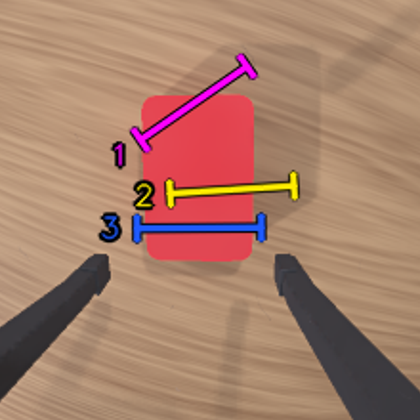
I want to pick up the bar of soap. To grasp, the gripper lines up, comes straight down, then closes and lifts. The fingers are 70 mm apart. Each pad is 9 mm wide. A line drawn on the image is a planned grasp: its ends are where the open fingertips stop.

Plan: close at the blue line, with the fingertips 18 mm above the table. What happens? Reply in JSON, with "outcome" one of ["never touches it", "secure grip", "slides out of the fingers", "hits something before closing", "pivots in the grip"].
{"outcome": "secure grip"}
